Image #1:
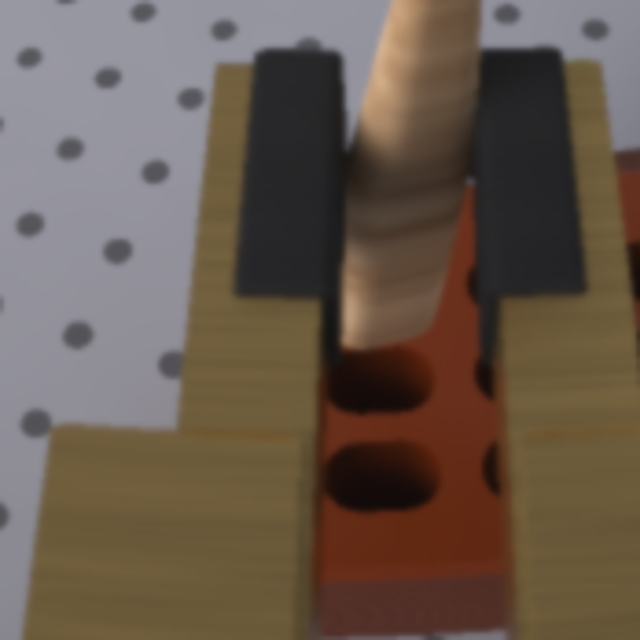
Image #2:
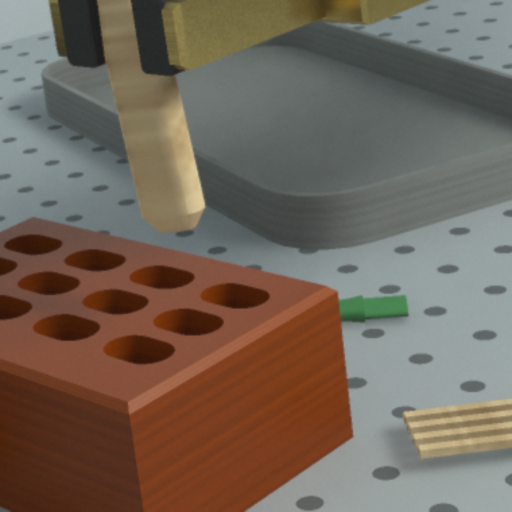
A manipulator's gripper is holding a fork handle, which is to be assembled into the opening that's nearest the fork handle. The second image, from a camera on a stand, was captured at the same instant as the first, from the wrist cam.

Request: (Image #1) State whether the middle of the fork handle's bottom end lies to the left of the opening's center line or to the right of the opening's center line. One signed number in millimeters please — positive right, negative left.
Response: 1.1

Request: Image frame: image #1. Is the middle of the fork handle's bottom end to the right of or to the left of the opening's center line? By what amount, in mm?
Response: Right, 1.1 mm

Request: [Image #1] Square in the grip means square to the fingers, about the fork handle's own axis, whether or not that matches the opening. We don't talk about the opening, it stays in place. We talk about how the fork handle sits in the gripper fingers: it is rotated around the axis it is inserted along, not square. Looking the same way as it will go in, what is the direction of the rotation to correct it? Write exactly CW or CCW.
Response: CW

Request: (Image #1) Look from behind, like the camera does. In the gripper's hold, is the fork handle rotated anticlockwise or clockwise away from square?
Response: It's rotated anticlockwise by 19 degrees.

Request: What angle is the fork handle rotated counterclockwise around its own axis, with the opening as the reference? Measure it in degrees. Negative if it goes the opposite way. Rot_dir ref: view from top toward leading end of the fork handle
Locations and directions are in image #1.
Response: 17

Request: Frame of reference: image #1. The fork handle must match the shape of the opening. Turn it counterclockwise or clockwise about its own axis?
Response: Clockwise

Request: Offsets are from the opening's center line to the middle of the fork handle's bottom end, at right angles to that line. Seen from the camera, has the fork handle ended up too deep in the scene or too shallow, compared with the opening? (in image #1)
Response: Too shallow
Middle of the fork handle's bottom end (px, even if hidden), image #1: [379, 327]
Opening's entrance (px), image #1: [378, 380]
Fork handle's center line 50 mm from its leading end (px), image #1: [417, 118]
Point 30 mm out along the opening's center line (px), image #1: [366, 288]
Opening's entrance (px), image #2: [188, 321]
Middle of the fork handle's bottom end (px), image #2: [177, 227]
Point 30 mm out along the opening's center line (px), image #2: [171, 196]
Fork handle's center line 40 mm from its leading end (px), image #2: [137, 53]
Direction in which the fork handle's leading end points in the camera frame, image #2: [0.23, 0.96, 0.17]
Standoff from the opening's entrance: 21.7 mm
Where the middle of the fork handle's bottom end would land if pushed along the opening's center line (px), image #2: [189, 317]
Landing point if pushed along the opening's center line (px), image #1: [387, 390]

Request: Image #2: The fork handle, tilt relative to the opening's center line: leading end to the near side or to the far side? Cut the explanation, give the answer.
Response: Near side

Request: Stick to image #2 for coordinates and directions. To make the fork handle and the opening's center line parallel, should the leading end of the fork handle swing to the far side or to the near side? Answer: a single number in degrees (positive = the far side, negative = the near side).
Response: 6
